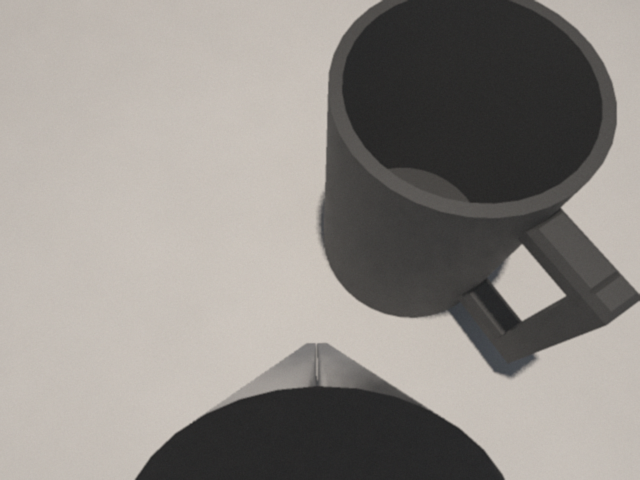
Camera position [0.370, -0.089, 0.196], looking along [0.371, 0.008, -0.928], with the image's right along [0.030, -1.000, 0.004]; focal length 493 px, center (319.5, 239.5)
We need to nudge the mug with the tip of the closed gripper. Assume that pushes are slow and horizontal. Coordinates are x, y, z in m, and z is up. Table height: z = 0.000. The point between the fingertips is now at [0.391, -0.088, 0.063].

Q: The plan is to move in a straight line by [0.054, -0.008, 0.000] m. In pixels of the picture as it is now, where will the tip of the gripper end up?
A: [348, 176]

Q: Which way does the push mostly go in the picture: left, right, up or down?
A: up

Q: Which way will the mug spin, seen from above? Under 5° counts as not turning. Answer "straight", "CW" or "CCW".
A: CW

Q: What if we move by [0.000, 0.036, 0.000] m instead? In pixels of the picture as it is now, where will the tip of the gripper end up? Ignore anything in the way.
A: [183, 348]

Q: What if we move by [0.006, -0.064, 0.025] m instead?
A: [604, 316]
